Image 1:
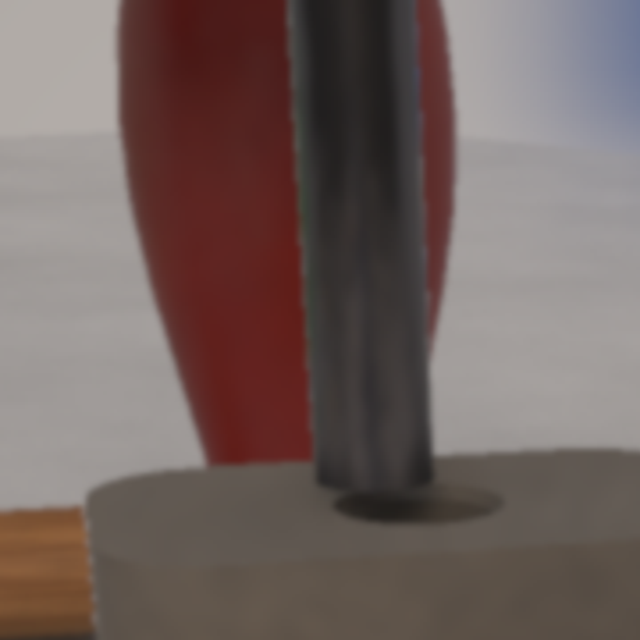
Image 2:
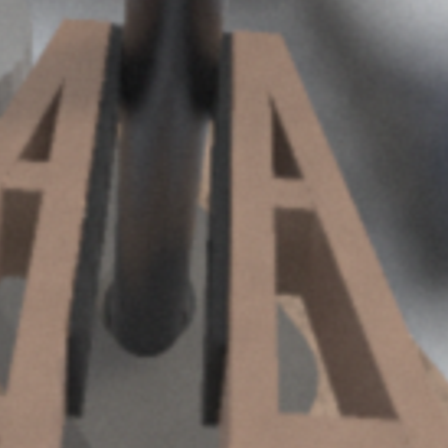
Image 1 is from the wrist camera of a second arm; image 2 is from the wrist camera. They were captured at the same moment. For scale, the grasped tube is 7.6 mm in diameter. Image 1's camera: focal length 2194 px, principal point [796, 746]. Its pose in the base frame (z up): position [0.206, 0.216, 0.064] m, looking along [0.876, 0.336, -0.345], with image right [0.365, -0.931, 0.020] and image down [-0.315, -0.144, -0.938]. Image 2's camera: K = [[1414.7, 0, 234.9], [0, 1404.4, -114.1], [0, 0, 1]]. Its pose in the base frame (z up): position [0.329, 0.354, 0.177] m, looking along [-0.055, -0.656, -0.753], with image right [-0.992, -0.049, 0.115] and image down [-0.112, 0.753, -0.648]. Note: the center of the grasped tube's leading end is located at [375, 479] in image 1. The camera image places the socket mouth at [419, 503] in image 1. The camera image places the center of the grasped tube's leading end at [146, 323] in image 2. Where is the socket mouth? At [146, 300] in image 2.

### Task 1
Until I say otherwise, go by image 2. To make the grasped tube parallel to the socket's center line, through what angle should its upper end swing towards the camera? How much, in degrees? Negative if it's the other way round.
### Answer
-1
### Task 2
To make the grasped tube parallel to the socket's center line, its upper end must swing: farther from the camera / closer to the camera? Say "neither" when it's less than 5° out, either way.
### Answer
neither
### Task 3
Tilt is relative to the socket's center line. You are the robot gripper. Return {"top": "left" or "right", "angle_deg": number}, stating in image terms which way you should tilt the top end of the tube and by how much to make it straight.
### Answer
{"top": "right", "angle_deg": 2}
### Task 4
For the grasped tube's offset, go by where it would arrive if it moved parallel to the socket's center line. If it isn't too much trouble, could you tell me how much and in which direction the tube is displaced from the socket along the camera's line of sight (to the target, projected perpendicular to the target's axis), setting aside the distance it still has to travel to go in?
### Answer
3.1 mm toward the camera
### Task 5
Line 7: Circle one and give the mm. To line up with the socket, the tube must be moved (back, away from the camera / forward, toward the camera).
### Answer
Back, away from the camera, 3.1 mm
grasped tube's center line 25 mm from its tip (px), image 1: [355, 71]
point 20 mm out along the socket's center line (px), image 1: [406, 182]
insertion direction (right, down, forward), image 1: [-0.02, 0.94, 0.35]
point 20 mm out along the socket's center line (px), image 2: [160, 214]
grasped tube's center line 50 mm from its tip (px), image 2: [168, 76]
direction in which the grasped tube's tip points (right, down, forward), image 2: [-0.08, 0.64, 0.77]
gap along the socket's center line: 1.3 mm
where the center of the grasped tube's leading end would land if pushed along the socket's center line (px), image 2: [145, 327]
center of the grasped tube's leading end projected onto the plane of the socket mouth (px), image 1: [376, 499]
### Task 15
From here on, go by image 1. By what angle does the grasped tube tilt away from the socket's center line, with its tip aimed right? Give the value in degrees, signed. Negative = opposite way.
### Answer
0
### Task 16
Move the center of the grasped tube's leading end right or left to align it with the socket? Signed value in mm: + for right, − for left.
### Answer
2.7
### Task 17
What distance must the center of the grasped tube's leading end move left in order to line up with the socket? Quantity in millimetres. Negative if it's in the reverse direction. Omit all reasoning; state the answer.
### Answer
-2.7
